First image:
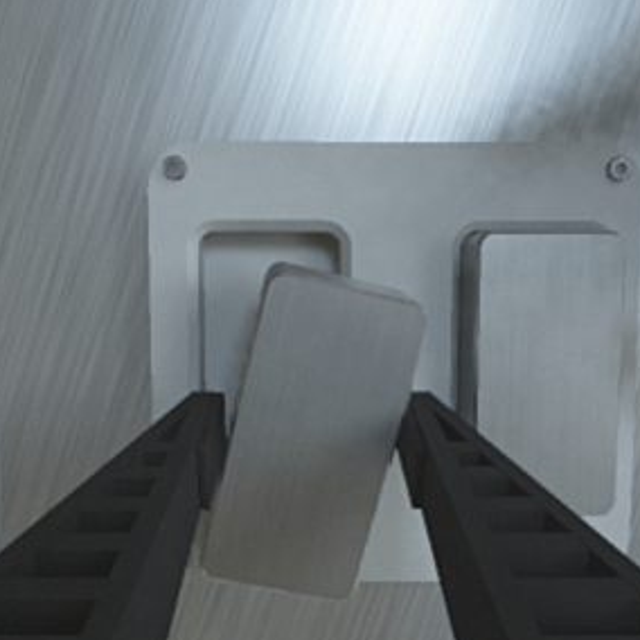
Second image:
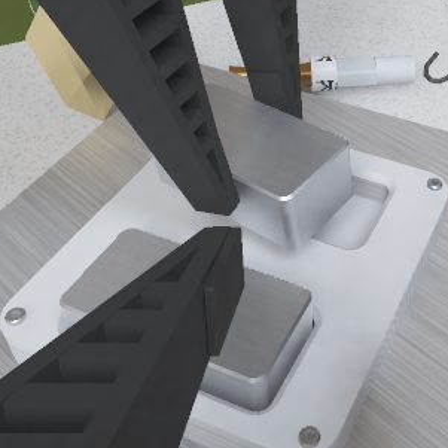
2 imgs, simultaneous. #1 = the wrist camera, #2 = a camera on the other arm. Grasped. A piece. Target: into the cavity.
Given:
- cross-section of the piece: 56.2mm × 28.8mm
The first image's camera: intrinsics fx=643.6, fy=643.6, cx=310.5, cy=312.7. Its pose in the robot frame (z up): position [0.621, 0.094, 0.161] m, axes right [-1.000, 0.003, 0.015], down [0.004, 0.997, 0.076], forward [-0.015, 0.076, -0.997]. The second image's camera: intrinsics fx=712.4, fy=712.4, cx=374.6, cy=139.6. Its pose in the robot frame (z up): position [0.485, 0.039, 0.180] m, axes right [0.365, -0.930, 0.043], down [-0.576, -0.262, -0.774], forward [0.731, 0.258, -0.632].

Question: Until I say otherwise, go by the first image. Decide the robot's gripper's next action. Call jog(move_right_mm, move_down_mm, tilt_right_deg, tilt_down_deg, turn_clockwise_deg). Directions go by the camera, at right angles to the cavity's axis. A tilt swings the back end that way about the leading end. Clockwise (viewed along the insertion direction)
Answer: jog(-7.5, -7.7, -3, -5, -14)
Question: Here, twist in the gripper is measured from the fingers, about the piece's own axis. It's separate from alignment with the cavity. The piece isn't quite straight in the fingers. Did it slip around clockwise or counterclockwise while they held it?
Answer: It slipped around clockwise, 14 degrees.
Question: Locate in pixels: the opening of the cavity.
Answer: [269, 369]
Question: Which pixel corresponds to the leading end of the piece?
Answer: [306, 409]
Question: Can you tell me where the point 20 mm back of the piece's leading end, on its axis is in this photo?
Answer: [312, 445]
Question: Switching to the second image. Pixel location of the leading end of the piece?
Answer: [255, 185]
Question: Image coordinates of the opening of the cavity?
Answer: [289, 186]
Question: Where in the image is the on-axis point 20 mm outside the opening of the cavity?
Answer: [287, 136]
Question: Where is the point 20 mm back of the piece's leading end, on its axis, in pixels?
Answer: [243, 134]
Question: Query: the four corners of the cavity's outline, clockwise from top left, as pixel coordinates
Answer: [233, 134], [393, 182], [356, 247], [182, 190]
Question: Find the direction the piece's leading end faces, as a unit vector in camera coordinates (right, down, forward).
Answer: [0.05, 0.77, 0.64]
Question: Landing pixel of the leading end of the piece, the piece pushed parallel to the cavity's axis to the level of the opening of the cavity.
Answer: [255, 194]
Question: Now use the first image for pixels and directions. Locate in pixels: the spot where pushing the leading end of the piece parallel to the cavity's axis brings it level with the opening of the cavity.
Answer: [306, 405]
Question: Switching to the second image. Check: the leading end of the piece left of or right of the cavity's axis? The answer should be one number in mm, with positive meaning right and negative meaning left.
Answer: -10.4
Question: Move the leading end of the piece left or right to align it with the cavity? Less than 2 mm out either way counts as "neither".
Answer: right
